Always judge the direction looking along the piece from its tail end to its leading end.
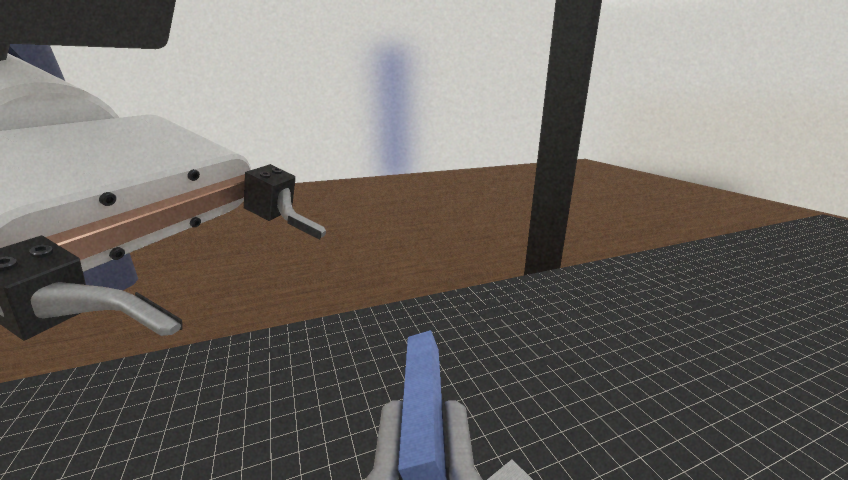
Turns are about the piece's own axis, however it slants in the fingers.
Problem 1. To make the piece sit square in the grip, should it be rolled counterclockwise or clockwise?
Clockwise

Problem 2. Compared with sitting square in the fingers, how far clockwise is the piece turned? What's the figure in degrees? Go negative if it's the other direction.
-19
